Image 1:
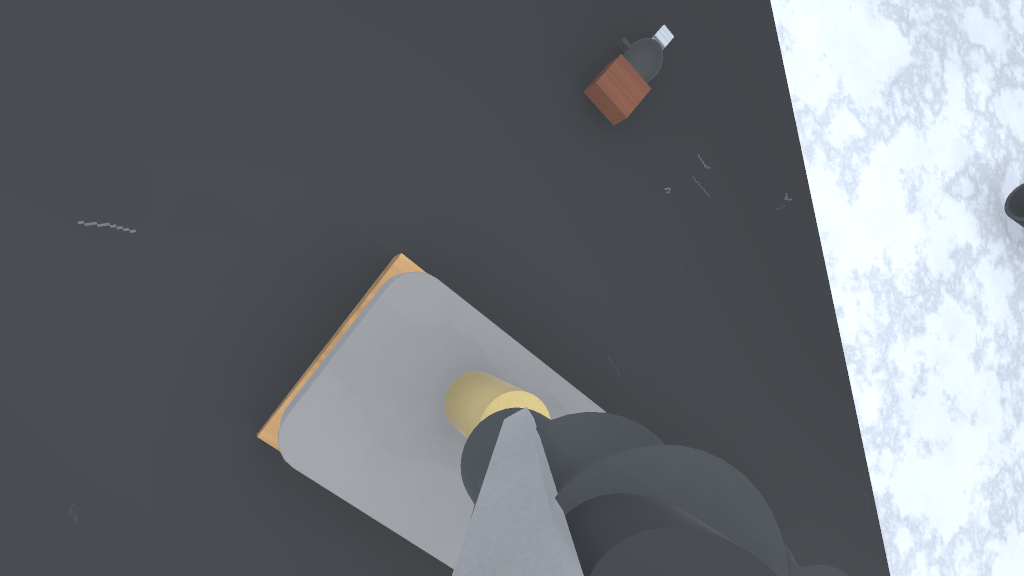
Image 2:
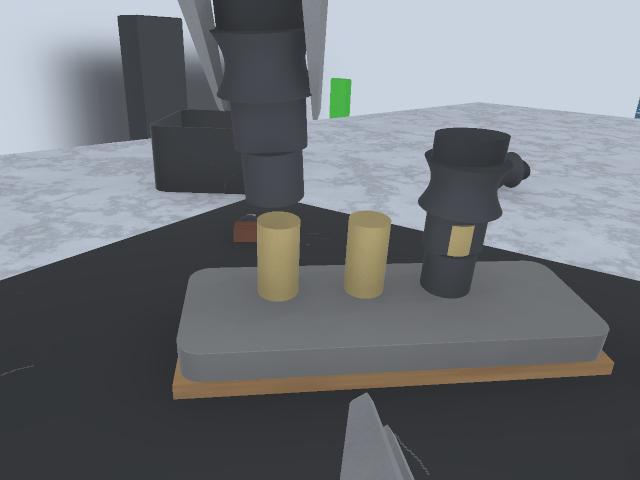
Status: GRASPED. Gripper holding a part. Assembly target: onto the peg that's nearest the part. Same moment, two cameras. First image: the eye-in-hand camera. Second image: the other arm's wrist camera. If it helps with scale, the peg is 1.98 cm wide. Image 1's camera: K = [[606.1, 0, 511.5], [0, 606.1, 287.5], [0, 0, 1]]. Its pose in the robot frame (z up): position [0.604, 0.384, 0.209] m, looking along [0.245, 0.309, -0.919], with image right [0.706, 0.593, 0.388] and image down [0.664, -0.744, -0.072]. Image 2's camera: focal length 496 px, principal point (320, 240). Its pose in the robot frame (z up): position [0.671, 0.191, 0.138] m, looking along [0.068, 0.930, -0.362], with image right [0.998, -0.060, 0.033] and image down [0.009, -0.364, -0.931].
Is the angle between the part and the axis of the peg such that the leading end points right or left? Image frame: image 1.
Right
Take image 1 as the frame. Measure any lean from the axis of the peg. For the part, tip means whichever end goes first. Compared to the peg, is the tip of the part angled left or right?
Right.
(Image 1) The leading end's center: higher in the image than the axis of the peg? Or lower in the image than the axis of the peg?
Lower
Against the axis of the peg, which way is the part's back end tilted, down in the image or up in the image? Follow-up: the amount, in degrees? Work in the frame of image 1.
Up, 1 deg
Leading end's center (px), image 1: (514, 462)
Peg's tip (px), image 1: (515, 429)
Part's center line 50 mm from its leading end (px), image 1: (601, 547)
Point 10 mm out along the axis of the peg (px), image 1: (529, 438)
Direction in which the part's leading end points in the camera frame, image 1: [-0.26, 0.02, 0.96]
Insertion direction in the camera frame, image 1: [-0.33, -0.01, 0.94]
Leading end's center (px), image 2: (275, 195)
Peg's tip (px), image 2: (278, 220)
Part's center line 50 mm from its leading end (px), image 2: (266, 75)
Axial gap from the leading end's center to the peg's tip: 1.45 cm
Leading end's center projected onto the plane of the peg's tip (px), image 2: (274, 226)
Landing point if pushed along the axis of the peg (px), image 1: (495, 446)
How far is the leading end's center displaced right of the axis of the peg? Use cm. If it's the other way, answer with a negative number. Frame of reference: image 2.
-0.17
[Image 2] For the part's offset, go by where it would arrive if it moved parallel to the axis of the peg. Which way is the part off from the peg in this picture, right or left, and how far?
Left, 1.7 mm
